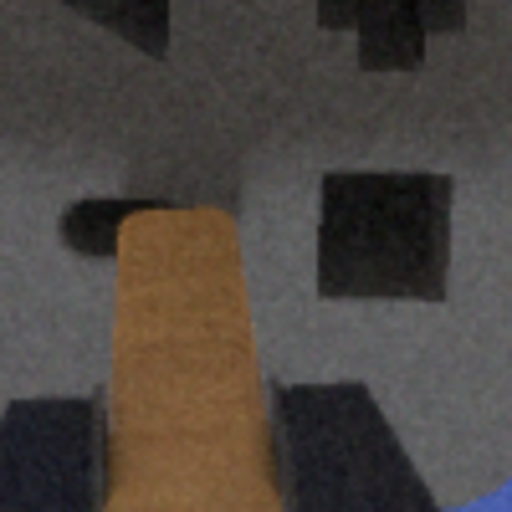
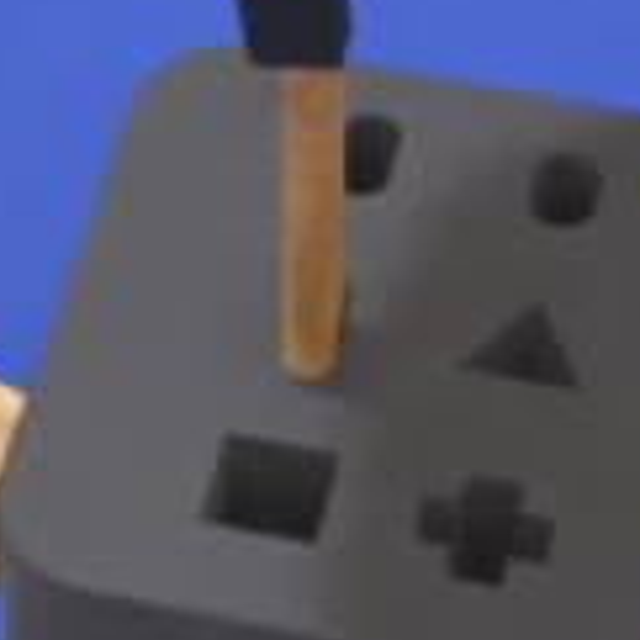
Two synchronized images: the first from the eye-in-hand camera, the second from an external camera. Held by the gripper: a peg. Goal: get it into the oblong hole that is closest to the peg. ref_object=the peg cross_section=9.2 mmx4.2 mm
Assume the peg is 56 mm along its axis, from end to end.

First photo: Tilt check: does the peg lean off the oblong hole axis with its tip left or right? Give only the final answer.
Left
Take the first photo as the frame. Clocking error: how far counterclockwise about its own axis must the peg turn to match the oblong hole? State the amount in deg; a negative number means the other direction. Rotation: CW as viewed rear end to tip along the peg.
-4
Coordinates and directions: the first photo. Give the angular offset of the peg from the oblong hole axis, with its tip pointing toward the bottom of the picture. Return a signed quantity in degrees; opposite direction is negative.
-1
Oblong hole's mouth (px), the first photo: (122, 229)
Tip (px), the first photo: (178, 235)
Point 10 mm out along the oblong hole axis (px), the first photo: (112, 261)
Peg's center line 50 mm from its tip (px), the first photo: (191, 473)
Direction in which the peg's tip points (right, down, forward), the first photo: [-0.10, -0.17, 0.98]
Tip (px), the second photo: (312, 336)
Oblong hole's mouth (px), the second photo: (320, 314)
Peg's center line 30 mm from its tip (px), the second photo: (314, 112)
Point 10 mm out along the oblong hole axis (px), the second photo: (325, 239)
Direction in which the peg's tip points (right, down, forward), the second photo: [0.03, 0.59, 0.81]
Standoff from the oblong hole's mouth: 2.0 mm
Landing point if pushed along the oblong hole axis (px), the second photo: (311, 350)
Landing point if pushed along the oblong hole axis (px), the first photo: (179, 229)
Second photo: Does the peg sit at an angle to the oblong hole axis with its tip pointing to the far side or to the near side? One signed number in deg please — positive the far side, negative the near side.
3
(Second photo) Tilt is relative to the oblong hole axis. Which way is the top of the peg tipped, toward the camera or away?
toward
